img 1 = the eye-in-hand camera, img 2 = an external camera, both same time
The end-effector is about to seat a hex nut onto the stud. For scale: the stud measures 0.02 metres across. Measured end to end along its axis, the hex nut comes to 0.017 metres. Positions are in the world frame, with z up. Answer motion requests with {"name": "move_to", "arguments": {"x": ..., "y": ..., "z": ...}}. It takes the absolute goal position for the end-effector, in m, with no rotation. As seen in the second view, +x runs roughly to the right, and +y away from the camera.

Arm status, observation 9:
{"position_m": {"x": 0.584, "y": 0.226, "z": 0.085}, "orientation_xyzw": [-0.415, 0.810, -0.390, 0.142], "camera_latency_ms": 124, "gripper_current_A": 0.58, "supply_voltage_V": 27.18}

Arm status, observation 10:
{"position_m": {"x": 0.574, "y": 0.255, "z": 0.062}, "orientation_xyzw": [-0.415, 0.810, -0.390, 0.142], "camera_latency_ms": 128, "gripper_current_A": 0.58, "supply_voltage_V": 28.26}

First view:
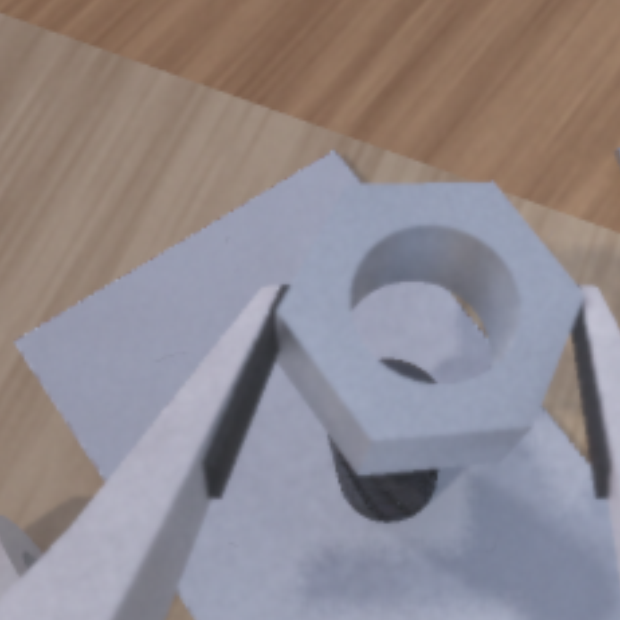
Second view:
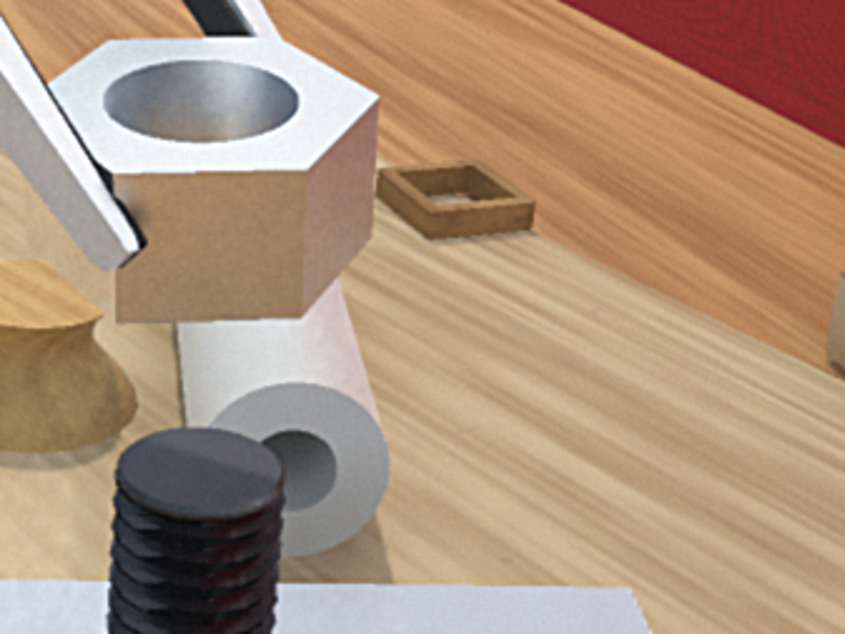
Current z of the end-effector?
0.062 m
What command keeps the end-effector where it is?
{"name": "move_to", "arguments": {"x": 0.574, "y": 0.255, "z": 0.062}}
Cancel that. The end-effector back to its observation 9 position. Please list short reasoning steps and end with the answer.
Now at {"x": 0.574, "y": 0.255, "z": 0.062}
Move by {"x": 0.010, "y": -0.029, "z": 0.023}
x: 0.574 + 0.010 = 0.584
y: 0.255 - 0.029 = 0.226
z: 0.062 + 0.023 = 0.085
So: {"name": "move_to", "arguments": {"x": 0.584, "y": 0.226, "z": 0.085}}
